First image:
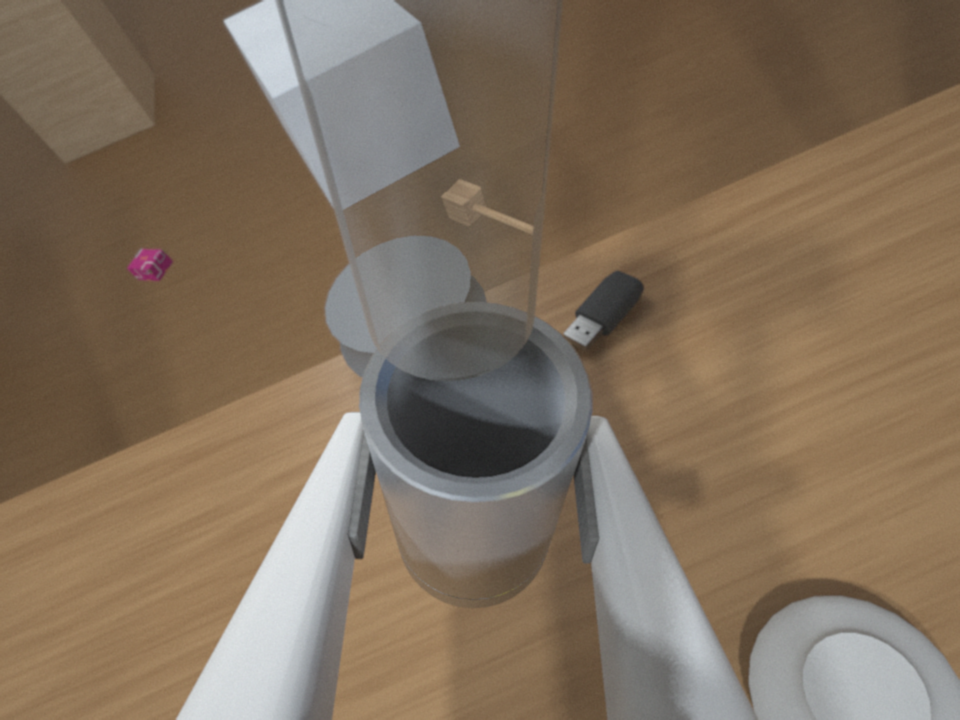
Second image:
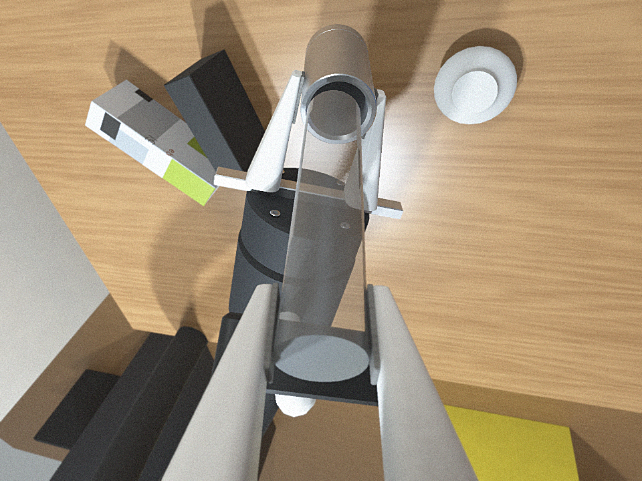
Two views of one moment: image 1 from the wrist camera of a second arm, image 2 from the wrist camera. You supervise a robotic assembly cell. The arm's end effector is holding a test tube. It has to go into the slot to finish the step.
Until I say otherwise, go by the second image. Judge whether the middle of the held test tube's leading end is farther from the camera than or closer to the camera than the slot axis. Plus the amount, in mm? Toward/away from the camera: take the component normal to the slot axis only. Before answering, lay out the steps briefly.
The second image: tip at (333, 114), slot at (338, 111)
The first image: tip at (451, 314), slot at (476, 389)
Let g be the gap along the axis, d the offset away from the second image's camera, and s the offset to the right in the second image
s ≈ -1.9 mm
In the second image it looks 0.9 mm out along the axis: 0.48 g + 0.88 d + 0.01 s = 0.9
In the first image it looks 9.1 mm out along the axis: 0.53 g - 0.81 d + 0.24 s = 9.1
Solving: g = 10.7 mm, d = -4.8 mm
Final answer: 4.8 mm closer
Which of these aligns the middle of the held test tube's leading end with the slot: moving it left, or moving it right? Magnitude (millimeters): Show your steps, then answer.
Tip at (333, 114), slot at (338, 111)
Gap along the axis ≈ 10.6 mm
Pushed straight in, it lands at (333, 100)
Its miss has a component of 4.9 px left
Scale that way ≈ 2.5 px/mm
Offset = 4.9 / 2.5 = 2.0 mm
Final answer: 2.0 mm right
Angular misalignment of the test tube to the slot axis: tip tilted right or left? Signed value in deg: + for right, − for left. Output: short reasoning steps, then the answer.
Tip at (333, 114)
50 mm back along its center line: (328, 201)
If it were straight, that would be at (335, 200)
The difference has a component of 6.2 px left
At about 3.39 px/mm, that's 6.2 / 3.39 = 1.8 mm
Its tail end leans asin(1.8 / 50) = 2° that way, so its tip points right
Final answer: 2
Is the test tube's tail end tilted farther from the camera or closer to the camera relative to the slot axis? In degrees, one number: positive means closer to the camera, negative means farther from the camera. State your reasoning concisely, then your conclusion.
Tip at (333, 114)
50 mm back along its center line: (328, 201)
If it were straight, that would be at (335, 200)
The difference has a component of 0.7 px farther from the camera
At about 2.59 px/mm, that's 0.7 / 2.59 = 0.3 mm
Its tail end leans asin(0.3 / 50) = 0° that way
Final answer: 0
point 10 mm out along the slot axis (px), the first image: (477, 345)
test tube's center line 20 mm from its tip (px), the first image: (439, 185)
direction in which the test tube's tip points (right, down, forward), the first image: [0.02, 0.56, 0.83]
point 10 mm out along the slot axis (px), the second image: (338, 124)
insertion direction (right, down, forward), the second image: [0.01, -0.72, 0.70]
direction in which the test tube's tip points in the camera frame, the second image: [0.05, -0.72, 0.69]
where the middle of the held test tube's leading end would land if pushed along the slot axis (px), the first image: (453, 363)
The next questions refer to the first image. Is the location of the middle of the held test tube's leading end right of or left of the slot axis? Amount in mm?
3.1 mm left
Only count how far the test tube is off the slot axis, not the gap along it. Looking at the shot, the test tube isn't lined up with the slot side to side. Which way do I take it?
Right
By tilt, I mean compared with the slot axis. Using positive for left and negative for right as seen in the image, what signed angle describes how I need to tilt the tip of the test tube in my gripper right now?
2°
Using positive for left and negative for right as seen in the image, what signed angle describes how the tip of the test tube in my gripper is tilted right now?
-2°
